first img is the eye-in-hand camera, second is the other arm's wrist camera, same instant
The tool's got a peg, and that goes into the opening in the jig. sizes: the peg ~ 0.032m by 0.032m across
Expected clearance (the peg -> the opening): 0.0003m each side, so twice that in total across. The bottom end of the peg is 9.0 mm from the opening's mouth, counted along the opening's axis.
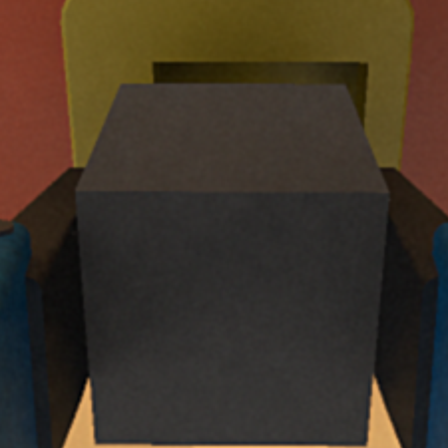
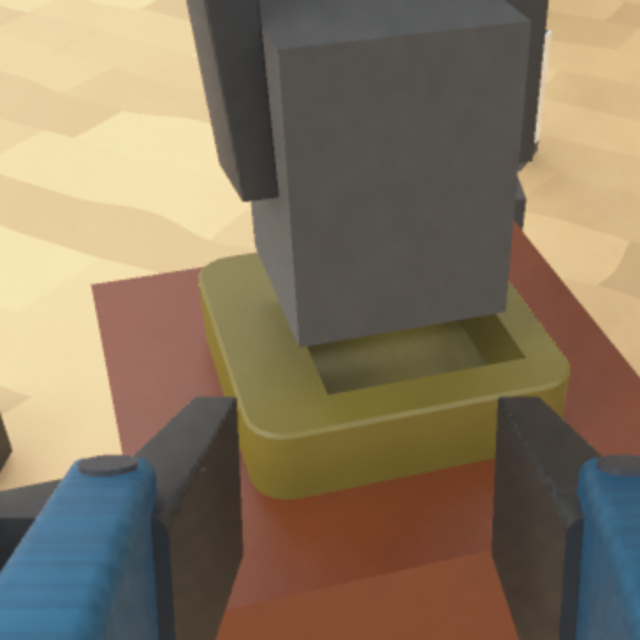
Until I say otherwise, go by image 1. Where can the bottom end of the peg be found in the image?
[232, 188]
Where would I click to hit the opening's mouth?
[259, 162]
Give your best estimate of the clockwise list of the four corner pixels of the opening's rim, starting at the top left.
[152, 62], [368, 62], [355, 253], [160, 253]
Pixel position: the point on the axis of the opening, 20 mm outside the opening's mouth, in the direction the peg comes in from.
[262, 217]
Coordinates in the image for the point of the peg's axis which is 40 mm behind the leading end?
[231, 321]
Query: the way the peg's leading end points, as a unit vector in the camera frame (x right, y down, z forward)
[0.00, -0.44, 0.90]
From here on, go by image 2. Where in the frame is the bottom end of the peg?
[373, 277]
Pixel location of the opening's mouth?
[397, 319]
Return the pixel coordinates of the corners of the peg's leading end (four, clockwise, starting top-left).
[254, 245], [436, 218], [505, 311], [299, 347]
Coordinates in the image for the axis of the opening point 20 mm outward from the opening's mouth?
[399, 208]
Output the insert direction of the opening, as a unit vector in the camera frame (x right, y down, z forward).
[0.00, 0.72, 0.70]
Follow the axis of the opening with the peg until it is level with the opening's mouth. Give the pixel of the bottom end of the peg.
[373, 324]
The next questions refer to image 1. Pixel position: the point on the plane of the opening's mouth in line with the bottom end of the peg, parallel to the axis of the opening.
[232, 165]
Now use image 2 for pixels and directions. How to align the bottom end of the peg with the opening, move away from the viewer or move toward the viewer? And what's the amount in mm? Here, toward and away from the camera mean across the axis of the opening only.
away, 1.7 mm
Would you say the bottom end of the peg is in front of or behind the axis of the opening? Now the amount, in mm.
in front, 1.7 mm
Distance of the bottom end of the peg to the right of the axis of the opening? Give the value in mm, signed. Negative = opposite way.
-3.9
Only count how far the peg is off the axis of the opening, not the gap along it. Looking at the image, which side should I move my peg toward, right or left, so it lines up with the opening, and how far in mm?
Right, 3.9 mm
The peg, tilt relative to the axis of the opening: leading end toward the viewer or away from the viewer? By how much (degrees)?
toward, 2.2 degrees
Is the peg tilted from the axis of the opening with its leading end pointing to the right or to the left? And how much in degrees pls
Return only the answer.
right, 0.7 degrees
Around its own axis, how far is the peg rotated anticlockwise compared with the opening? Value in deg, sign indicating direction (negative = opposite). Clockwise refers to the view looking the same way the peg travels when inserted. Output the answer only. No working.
-0.2
